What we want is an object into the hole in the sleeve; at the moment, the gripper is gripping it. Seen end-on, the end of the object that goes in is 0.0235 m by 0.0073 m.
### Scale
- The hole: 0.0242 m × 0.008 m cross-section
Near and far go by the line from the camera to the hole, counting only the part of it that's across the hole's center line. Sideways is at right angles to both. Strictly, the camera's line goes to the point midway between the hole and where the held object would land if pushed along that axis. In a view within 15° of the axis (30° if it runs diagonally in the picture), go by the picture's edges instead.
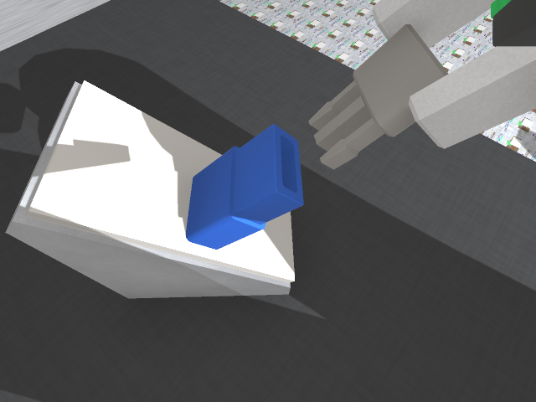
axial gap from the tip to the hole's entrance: 12.6 mm

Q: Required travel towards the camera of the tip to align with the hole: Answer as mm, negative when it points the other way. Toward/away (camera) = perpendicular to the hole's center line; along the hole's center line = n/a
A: 5.5

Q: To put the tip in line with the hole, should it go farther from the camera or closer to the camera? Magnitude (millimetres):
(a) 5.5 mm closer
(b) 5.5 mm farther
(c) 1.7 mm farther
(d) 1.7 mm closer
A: a

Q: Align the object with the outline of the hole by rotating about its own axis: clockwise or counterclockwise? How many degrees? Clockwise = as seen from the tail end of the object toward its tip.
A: 2° clockwise
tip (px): (321, 144)

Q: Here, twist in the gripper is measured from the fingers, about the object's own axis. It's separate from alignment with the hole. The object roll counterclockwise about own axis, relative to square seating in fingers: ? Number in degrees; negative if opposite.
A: -6
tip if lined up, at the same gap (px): (315, 147)

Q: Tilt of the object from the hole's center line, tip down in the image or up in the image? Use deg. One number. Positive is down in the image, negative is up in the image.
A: 8

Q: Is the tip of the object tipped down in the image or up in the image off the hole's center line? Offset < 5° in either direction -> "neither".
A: down
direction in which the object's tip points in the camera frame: [-0.66, 0.49, 0.57]
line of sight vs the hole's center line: 59°
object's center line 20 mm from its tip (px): (366, 107)
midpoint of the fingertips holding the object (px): (404, 79)
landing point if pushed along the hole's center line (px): (295, 159)
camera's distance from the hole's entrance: 11.5 cm
